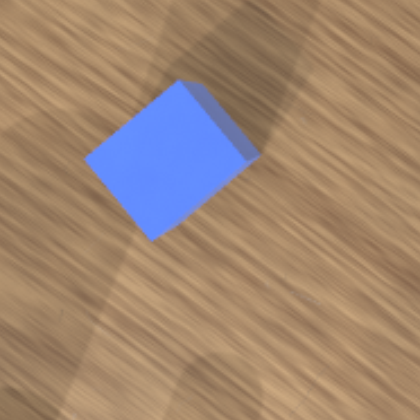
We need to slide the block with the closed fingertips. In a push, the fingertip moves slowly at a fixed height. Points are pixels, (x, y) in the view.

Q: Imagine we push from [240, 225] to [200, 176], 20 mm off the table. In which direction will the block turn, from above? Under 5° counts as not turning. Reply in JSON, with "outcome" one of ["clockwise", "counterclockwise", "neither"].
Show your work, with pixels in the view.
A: In the view, it goes mostly up.
The center of mass is at [178, 156]. Projected to the push's height, it's at [183, 155].
The push's line passes through the center of mass.
Pushing up, through the center of mass, slides it with almost no turn.
Answer: {"outcome": "neither"}
